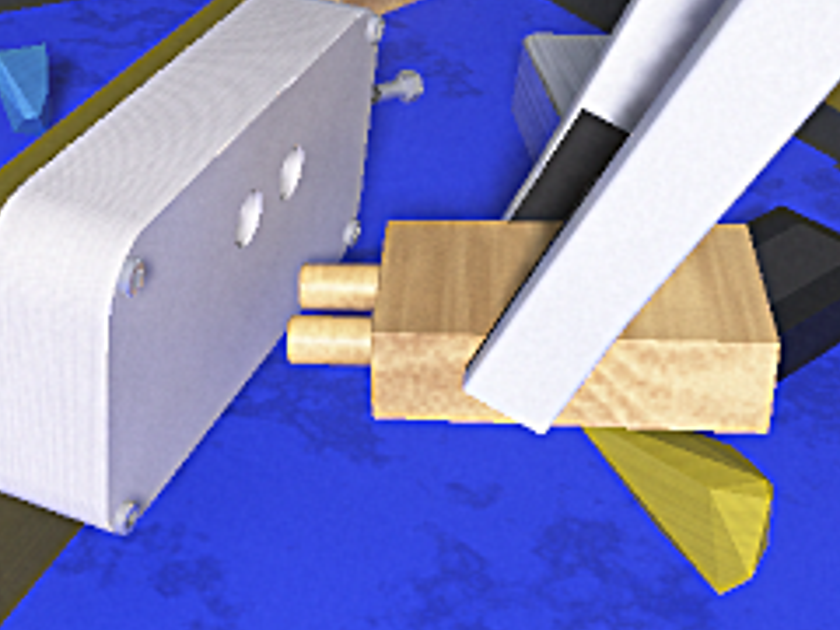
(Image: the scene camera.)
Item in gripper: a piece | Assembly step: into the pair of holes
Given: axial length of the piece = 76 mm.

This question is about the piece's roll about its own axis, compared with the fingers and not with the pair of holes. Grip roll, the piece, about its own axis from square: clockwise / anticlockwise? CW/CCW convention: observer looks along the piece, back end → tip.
anticlockwise
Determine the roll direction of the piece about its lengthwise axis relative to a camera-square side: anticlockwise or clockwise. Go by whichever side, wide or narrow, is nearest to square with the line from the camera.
anticlockwise
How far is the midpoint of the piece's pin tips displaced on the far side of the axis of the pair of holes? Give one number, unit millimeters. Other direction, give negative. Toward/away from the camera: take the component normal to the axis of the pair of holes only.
8.7
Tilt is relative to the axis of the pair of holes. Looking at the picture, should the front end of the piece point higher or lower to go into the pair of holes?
higher
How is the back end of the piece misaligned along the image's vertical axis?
Tilted up
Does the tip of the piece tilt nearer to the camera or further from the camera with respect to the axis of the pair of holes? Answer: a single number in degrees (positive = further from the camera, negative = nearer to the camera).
-9.6
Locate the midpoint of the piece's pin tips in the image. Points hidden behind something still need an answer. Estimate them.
[295, 311]
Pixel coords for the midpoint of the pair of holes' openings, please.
[270, 195]
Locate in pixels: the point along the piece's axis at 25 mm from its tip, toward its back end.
[442, 315]
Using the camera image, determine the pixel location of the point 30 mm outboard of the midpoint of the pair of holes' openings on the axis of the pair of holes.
[440, 241]
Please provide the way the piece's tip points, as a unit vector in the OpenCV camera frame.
[-0.98, -0.02, 0.20]
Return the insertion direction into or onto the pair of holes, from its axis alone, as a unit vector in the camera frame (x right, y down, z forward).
[-0.89, -0.27, 0.36]
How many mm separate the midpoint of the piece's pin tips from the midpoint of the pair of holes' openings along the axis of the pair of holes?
7.3 mm
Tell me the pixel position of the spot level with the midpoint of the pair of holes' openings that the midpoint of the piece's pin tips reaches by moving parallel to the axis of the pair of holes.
[256, 300]
